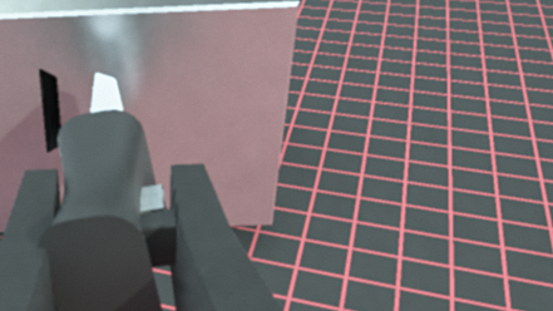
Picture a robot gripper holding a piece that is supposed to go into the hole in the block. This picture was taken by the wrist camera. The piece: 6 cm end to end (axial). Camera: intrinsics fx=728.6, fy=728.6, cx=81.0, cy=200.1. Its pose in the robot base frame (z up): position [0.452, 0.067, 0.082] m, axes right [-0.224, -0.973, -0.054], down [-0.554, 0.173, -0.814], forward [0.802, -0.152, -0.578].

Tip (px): (115, 115)
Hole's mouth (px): (51, 112)
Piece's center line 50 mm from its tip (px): (107, 255)
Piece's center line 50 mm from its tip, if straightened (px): (118, 256)
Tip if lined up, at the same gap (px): (48, 135)
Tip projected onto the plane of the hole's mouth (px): (114, 92)

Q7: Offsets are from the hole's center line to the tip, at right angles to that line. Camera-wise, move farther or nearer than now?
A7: Farther

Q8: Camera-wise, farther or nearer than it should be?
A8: Nearer

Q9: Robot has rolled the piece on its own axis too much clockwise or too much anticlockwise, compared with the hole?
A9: anticlockwise

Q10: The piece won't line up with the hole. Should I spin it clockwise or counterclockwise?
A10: Spin it 10.7° clockwise.

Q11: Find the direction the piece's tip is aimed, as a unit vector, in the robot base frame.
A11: [0.96, -0.29, -0.01]

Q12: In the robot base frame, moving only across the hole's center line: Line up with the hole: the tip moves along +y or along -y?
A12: +y

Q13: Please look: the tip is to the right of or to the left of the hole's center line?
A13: Right

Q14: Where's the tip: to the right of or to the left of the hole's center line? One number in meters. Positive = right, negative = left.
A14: 0.015

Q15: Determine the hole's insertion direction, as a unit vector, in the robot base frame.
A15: [0.97, -0.25, 0.00]

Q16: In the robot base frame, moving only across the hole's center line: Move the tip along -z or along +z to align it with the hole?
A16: -z

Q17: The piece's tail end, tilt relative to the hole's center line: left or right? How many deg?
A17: Left, 2.2°
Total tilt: 2.2°
